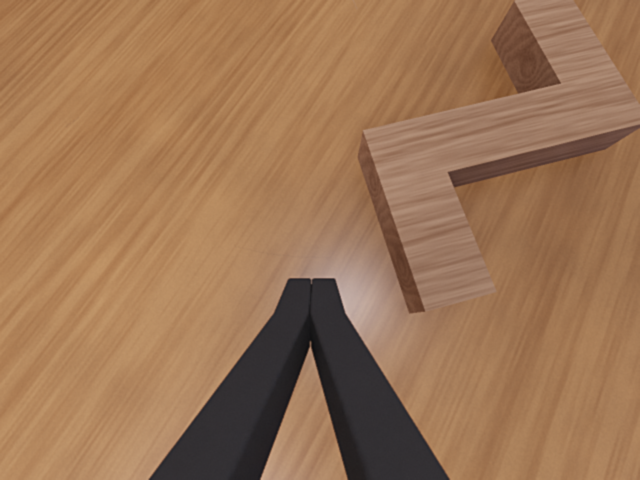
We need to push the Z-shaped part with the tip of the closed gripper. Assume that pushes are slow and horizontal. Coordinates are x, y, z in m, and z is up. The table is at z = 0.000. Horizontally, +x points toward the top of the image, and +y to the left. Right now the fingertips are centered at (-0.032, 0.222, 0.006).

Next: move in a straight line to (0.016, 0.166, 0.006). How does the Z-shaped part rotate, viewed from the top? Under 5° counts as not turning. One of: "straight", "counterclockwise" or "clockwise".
straight

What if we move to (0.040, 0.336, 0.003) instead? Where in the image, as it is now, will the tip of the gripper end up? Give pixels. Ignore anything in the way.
(47, 125)
